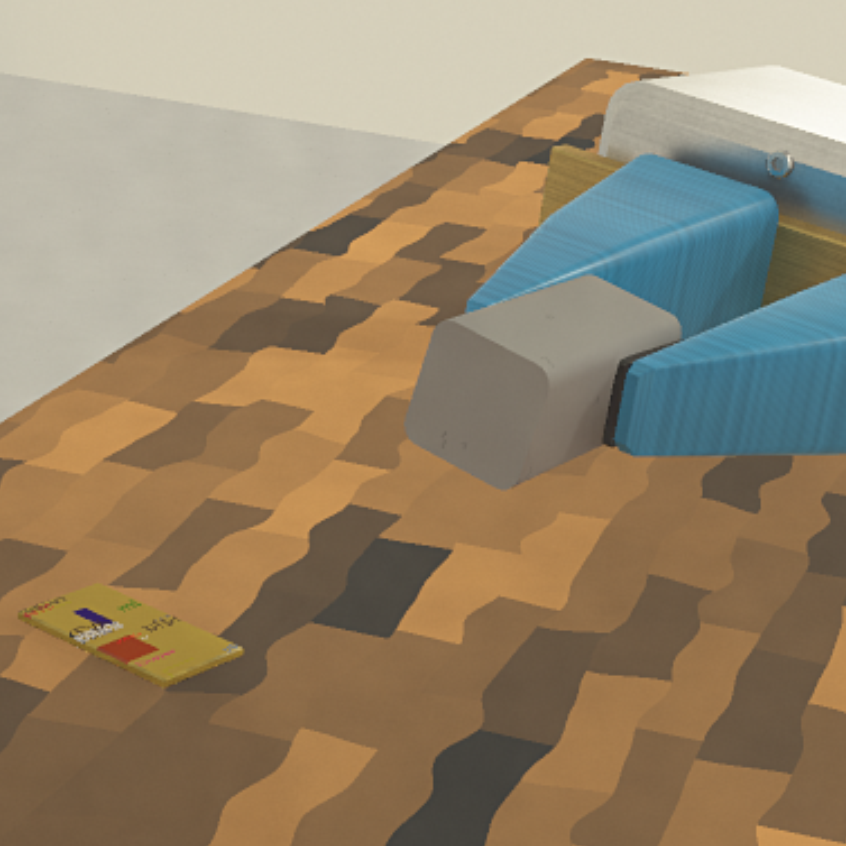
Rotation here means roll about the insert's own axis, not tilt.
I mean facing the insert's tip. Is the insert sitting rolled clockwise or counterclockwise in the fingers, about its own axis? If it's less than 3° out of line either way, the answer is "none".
Clockwise
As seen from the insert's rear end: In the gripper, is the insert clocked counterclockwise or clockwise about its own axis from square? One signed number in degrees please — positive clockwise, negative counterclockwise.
-8
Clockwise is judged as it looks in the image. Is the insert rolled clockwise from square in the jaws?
Yes
